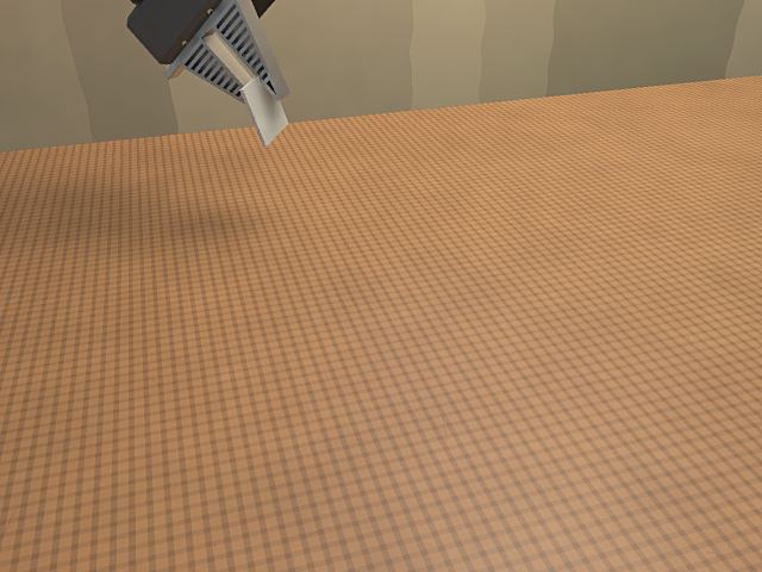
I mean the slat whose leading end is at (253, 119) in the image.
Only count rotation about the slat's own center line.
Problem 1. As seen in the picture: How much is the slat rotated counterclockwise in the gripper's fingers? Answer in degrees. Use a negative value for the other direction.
-29

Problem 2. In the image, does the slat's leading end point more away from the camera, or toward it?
toward
